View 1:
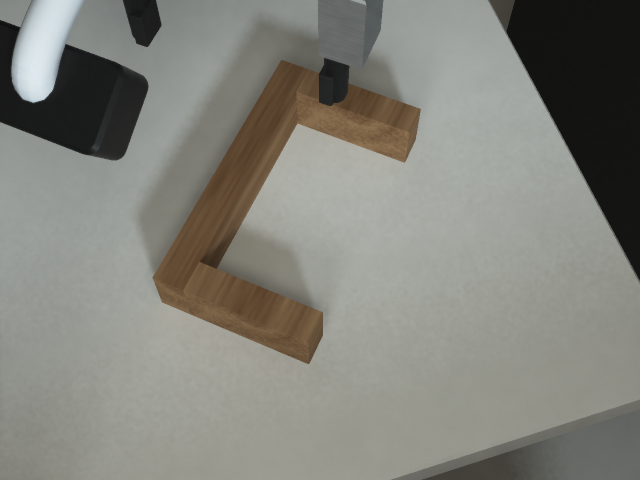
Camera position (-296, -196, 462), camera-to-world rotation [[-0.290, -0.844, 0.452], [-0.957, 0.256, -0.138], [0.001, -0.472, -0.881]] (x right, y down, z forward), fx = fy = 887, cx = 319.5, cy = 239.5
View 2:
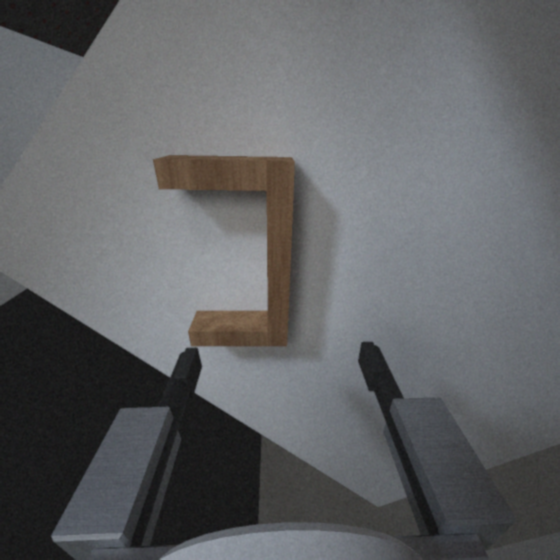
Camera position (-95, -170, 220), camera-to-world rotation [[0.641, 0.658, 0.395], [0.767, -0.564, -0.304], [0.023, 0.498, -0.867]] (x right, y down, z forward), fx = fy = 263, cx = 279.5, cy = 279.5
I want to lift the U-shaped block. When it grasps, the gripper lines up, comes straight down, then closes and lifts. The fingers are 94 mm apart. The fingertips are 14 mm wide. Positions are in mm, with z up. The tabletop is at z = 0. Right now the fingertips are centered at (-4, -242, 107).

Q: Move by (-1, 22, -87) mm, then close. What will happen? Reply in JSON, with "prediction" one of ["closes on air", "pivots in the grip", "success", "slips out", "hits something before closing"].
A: {"prediction": "success"}

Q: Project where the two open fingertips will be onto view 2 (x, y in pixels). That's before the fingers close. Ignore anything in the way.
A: (241, 267) and (352, 263)

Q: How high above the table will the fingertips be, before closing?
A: 20 mm

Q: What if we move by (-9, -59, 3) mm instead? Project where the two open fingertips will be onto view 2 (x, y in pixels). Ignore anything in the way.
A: (125, 396) and (273, 391)

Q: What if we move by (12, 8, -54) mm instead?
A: (235, 309) and (356, 305)

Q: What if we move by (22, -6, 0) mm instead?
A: (220, 380) and (368, 375)

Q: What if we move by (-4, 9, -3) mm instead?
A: (207, 341) and (367, 336)

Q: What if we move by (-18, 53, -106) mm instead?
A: (256, 221) and (366, 218)

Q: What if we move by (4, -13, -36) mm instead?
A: (205, 331) and (333, 327)

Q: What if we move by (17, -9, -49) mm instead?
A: (223, 327) and (342, 323)

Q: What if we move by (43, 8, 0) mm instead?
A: (259, 386) and (404, 381)
